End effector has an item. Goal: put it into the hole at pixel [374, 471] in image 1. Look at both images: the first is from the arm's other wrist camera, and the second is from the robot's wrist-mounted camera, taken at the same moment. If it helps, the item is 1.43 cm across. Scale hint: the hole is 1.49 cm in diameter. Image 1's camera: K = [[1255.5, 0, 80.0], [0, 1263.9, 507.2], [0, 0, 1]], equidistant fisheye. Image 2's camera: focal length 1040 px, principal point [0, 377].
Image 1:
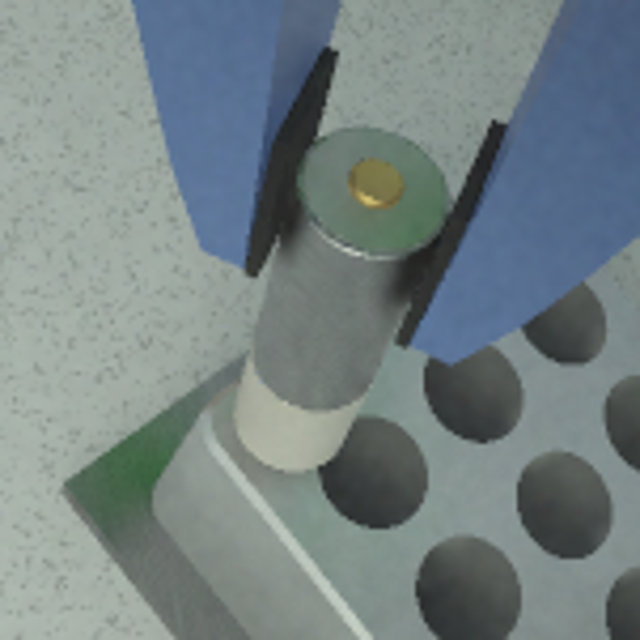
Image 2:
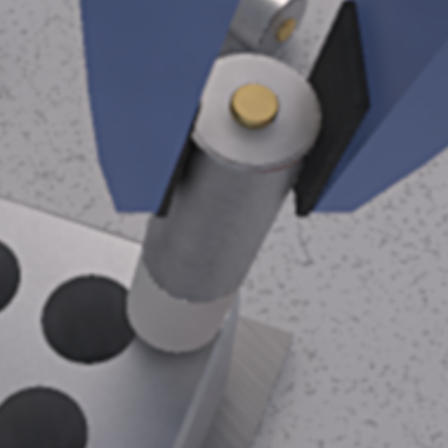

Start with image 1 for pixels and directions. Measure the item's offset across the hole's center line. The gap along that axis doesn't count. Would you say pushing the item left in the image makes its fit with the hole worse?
Yes
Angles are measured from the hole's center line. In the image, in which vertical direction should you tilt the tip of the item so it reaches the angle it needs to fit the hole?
Up
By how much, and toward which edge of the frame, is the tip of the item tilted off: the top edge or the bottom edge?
4° toward the bottom edge
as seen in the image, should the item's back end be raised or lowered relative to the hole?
it should be lowered.
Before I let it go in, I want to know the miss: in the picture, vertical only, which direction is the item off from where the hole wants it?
Up
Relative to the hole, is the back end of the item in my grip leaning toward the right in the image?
No
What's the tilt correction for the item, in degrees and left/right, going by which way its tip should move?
7° left
